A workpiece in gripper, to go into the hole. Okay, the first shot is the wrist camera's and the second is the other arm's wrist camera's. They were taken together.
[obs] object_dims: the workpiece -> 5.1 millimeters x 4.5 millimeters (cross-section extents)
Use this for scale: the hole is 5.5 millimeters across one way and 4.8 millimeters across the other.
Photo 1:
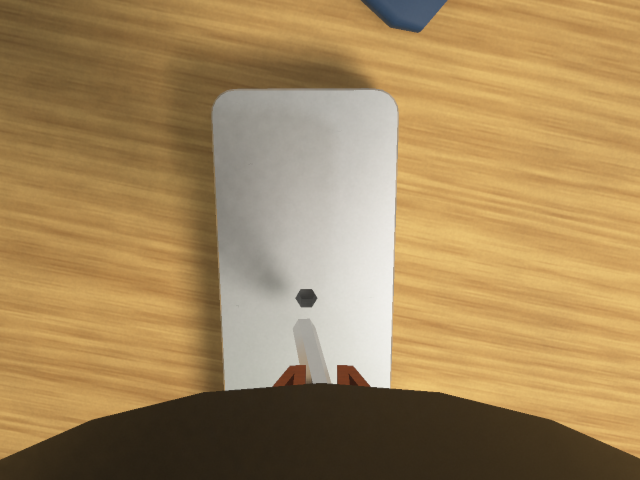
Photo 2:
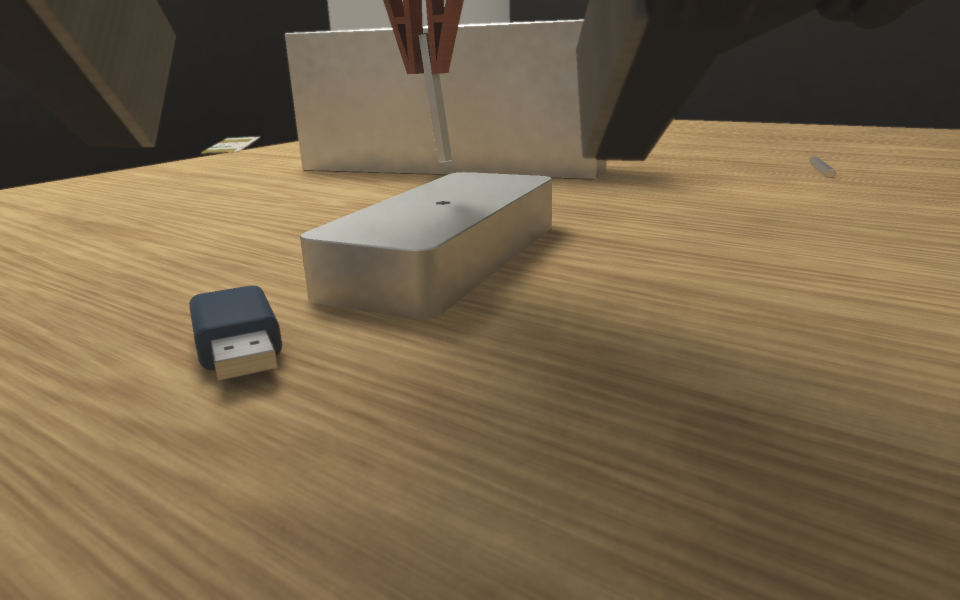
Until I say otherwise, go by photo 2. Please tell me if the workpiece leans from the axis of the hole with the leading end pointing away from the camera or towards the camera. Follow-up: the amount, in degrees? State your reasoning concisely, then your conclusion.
If it were straight, the workpiece would be seen about 81° from end-on
It's seen about 85° from end-on
Its back end leans 85 - 81 = 4° away from the camera, so its leading end points towards the camera
Answer: Towards, 4°
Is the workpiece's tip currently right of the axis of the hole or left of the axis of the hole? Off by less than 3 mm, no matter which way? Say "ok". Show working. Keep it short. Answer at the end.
Leading end at (445, 161), hole at (443, 202)
Gap along the axis ≈ 12.9 mm
Pushed straight in, it lands at (447, 201)
Its miss has a component of 4.2 px right
Scale that way ≈ 3.08 px/mm
Offset = 4.2 / 3.08 = 1.4 mm
Answer: ok
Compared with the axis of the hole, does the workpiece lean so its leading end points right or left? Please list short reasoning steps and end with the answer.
Leading end at (445, 161)
30 mm back along its center line: (430, 62)
If it were straight, that would be at (440, 61)
The difference has a component of 10.1 px left
At about 3.29 px/mm, that's 10.1 / 3.29 = 3.1 mm
Its back end leans asin(3.1 / 30) = 6° that way, so its leading end points right
Answer: Right
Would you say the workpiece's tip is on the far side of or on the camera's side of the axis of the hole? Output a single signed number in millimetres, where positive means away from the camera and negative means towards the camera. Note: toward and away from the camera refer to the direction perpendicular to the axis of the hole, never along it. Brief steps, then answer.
Photo 2: leading end at (445, 161), hole at (443, 202)
Photo 1: leading end at (303, 327), hole at (306, 298)
Let g be the gap along the axis, d the offset away from photo 2's camera, and s the offset to the right in photo 2
s ≈ 1.4 mm
In photo 2 it looks 13.0 mm out along the axis: 0.98 g + 0.22 d = 13.0
In photo 1 it looks 6.6 mm out along the axis: 0.34 g + 0.8 d + 0.5 s = 6.6
Solving: g = 12.8 mm, d = 1.9 mm
Answer: 1.9
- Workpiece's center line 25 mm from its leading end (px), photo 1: (316, 380)
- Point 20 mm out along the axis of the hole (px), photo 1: (304, 329)
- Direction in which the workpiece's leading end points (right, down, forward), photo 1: [-0.12, -0.26, 0.96]
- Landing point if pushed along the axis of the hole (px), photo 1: (305, 307)
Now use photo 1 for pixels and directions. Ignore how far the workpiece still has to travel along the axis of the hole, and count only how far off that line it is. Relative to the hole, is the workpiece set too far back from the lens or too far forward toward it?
Too far back from the lens, 2.4 mm.
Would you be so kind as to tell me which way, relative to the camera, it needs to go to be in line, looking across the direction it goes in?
Toward the camera
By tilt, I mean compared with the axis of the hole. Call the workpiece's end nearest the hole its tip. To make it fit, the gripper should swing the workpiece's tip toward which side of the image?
Right
